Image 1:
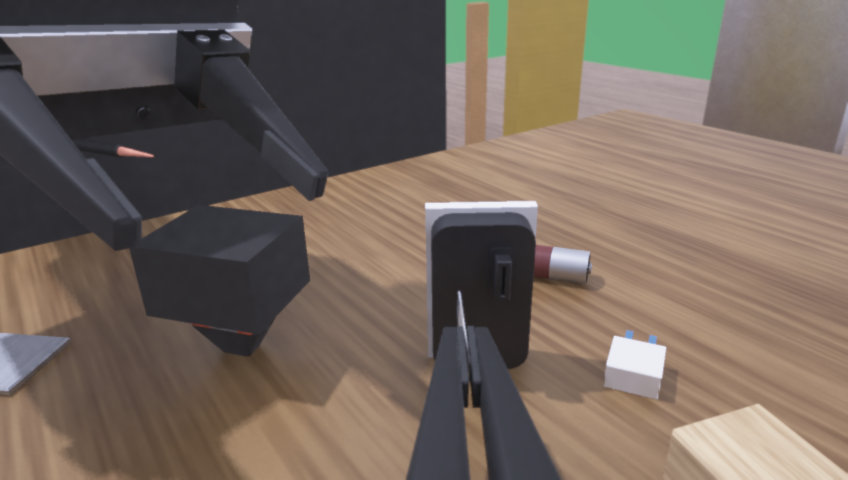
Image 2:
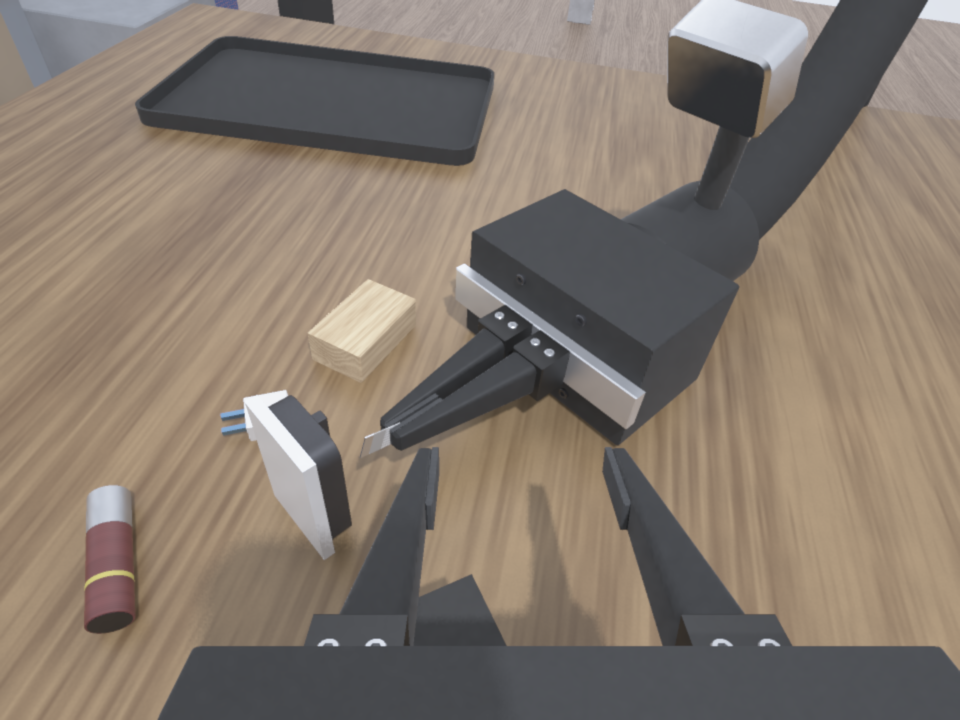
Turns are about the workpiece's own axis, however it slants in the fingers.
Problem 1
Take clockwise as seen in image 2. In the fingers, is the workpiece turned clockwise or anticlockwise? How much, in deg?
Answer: 0.7° anticlockwise

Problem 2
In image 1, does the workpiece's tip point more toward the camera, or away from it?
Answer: Away
